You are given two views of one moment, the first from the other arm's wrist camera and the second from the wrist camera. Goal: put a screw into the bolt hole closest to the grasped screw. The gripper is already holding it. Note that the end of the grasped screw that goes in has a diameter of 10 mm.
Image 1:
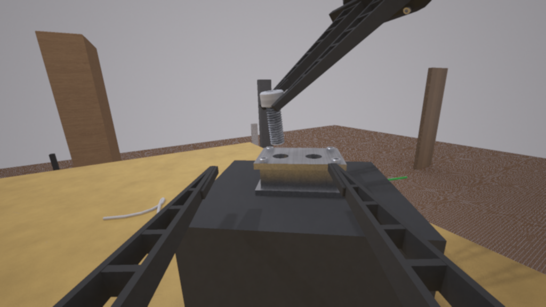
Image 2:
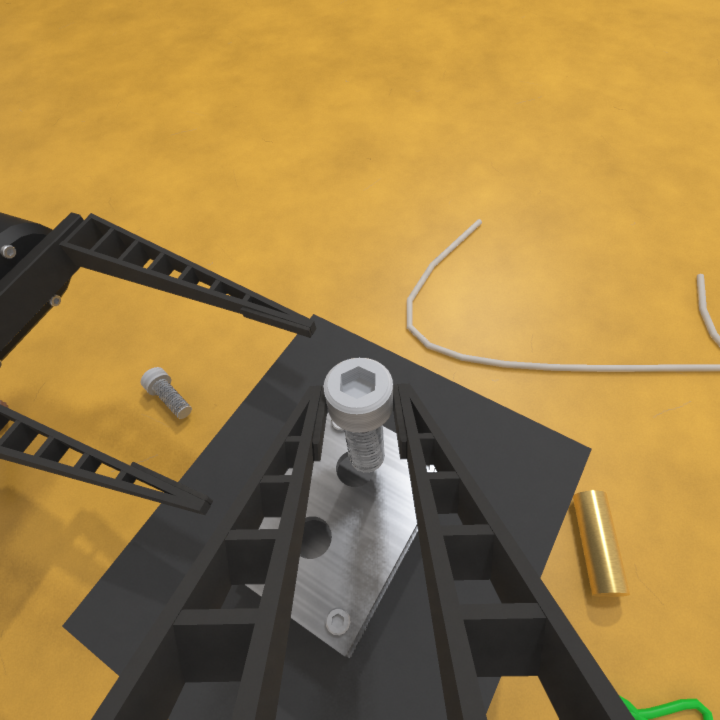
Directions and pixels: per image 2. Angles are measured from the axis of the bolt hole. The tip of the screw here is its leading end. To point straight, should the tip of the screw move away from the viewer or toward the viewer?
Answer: away
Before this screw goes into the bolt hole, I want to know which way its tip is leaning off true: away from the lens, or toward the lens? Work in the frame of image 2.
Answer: Toward the lens
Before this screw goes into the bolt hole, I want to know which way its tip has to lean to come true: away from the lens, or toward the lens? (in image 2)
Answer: Away from the lens
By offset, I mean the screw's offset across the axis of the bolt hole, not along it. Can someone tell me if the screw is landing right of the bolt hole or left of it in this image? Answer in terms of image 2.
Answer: It's landing right of it.
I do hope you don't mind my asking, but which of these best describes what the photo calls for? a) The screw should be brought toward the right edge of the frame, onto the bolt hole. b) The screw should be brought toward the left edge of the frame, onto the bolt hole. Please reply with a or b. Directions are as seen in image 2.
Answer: b
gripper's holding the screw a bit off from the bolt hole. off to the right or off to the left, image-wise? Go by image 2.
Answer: to the right
